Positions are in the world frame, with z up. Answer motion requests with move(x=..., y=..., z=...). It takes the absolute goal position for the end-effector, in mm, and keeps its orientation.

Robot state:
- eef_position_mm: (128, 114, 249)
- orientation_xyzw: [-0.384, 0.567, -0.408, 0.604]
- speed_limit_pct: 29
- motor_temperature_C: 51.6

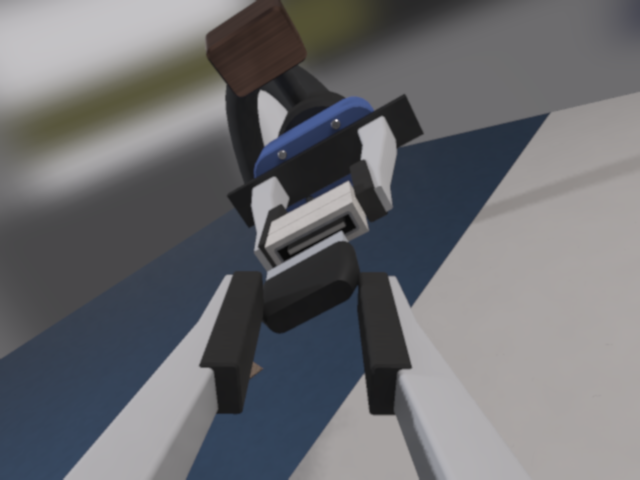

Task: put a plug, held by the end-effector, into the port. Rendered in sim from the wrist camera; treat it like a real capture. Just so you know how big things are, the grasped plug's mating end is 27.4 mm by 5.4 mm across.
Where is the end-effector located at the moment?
(128, 114, 249)
